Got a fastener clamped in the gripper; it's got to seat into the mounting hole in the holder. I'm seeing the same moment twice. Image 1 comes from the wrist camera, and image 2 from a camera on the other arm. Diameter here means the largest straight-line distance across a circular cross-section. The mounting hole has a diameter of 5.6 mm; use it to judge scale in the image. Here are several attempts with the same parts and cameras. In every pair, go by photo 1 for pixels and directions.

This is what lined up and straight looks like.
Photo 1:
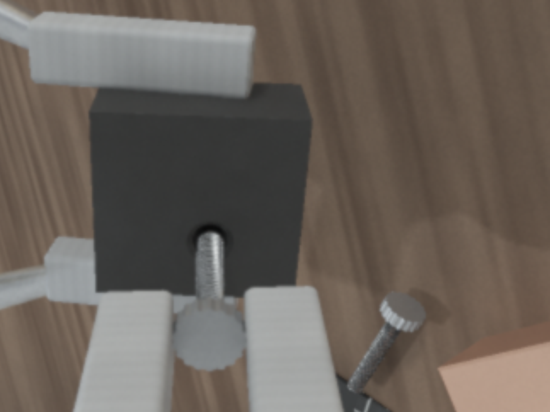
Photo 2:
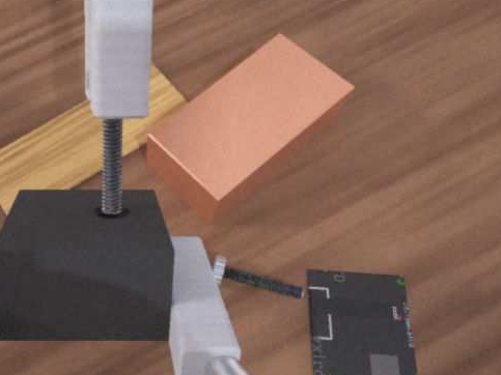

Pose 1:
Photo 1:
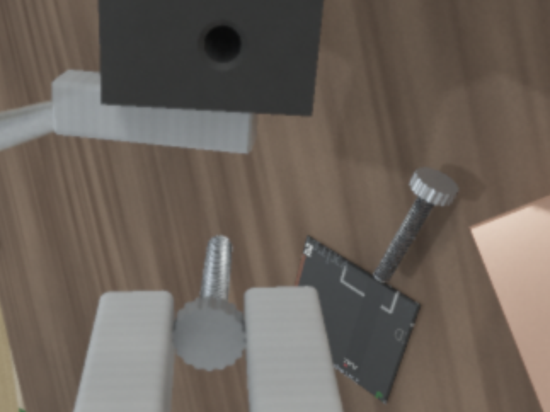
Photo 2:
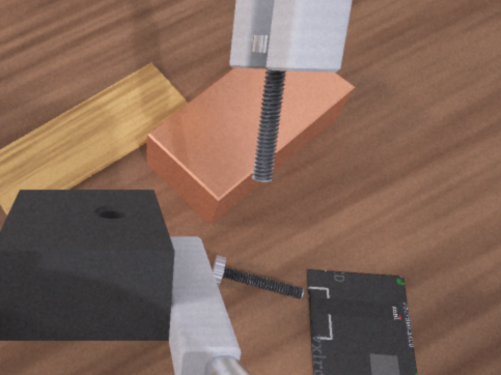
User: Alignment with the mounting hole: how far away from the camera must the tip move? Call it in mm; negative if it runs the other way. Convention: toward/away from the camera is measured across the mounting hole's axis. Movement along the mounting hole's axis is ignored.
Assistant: -29

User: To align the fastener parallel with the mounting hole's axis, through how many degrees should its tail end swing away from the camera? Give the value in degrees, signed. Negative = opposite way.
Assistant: 0

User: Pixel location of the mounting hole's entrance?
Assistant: [222, 45]

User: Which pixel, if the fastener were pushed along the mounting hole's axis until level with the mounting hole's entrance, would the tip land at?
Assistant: [221, 228]

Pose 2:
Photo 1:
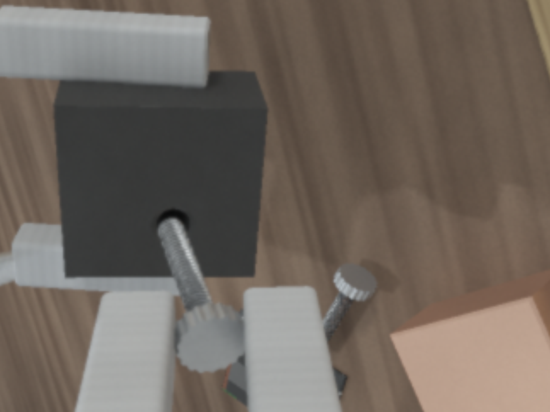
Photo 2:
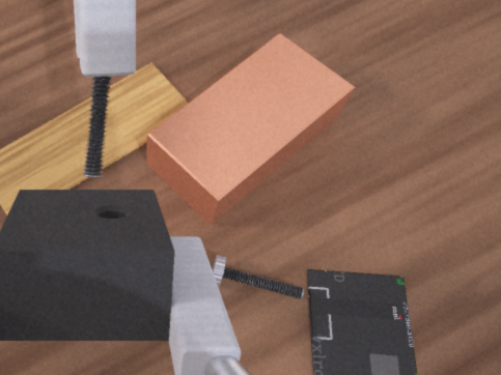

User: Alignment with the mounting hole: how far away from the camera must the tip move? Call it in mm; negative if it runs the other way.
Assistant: 4

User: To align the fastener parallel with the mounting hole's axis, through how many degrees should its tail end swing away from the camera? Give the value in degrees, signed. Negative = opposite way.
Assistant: -6

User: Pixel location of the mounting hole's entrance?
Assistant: [173, 226]

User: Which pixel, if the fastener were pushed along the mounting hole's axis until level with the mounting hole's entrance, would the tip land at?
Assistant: [169, 205]

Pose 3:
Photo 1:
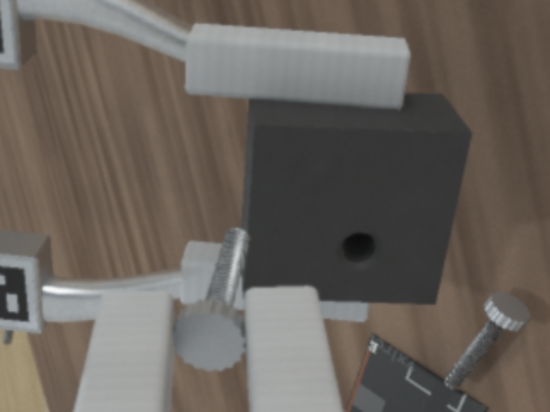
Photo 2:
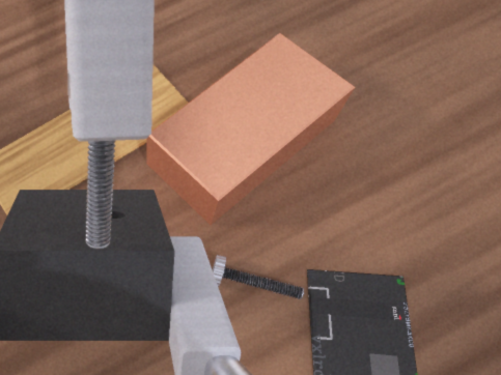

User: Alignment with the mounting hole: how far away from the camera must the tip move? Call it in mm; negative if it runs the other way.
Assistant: 8

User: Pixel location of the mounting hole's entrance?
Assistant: [359, 250]

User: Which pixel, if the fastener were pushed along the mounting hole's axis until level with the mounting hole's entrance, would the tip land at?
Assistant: [236, 231]
